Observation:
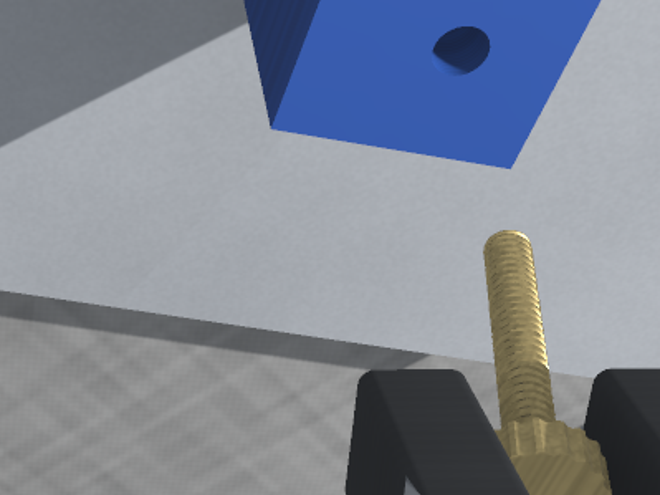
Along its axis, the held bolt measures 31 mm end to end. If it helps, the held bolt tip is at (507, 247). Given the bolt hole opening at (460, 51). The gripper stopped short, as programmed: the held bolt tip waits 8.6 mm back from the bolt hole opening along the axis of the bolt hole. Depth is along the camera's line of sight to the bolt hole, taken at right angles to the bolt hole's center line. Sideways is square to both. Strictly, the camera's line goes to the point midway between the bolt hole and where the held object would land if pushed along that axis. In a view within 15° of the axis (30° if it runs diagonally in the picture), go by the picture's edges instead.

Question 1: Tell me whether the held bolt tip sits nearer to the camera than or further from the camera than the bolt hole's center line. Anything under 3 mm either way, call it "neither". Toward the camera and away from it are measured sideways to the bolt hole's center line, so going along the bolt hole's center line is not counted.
further
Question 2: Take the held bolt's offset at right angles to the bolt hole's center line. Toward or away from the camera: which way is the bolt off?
Away from the camera
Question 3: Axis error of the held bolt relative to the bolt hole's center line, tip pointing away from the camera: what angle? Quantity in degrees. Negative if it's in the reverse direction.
9
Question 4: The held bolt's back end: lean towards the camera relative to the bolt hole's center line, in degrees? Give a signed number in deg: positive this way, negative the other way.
9
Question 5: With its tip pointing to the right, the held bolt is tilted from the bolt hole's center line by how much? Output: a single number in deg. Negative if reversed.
7
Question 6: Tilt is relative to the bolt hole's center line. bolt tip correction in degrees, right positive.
-7
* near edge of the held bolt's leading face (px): (500, 229)
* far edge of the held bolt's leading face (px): (513, 265)
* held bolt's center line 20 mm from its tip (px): (525, 397)
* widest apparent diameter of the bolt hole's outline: 61 px
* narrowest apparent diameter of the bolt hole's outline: 46 px
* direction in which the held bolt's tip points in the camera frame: [0.19, -0.64, 0.75]
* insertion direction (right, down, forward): [0.00, -0.71, 0.71]
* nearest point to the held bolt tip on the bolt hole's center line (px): (484, 110)
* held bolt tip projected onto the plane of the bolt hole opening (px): (484, 186)
